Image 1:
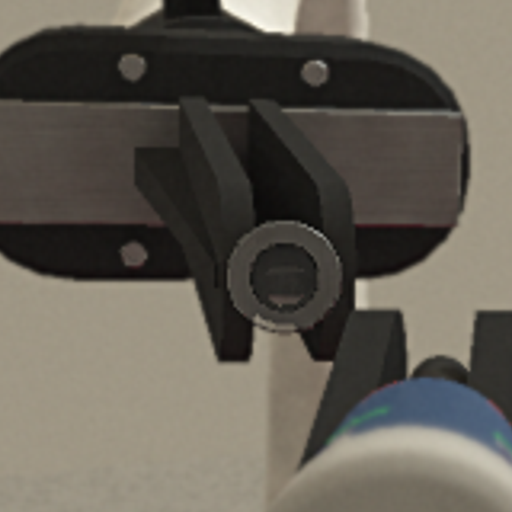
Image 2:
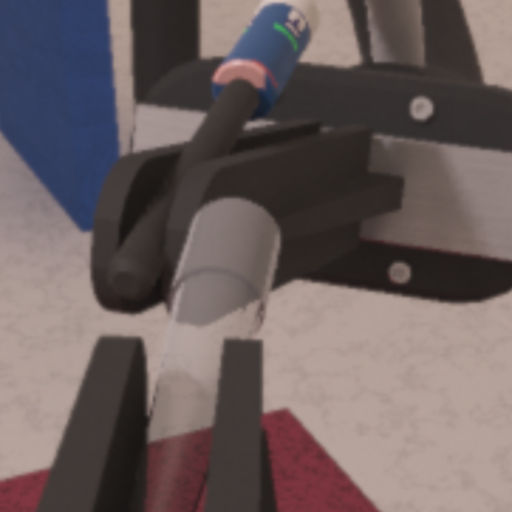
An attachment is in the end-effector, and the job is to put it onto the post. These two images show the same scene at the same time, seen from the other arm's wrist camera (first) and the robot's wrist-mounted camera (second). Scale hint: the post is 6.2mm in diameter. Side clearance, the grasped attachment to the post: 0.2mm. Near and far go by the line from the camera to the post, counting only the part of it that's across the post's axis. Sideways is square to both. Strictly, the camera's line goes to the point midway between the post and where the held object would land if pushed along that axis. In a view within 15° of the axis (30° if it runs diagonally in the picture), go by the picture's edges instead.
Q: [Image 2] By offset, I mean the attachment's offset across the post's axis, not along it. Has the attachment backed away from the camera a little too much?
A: No
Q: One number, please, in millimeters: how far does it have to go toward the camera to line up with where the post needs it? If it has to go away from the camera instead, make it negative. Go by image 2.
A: -16.0 mm
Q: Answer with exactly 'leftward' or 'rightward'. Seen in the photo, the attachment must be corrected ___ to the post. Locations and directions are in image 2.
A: leftward
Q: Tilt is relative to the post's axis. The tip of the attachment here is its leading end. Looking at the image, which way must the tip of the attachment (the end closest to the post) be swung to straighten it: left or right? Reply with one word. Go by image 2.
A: right
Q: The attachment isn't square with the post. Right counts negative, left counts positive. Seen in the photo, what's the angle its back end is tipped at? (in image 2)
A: -6°
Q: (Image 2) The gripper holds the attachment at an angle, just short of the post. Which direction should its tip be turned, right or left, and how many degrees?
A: Right, 6 degrees
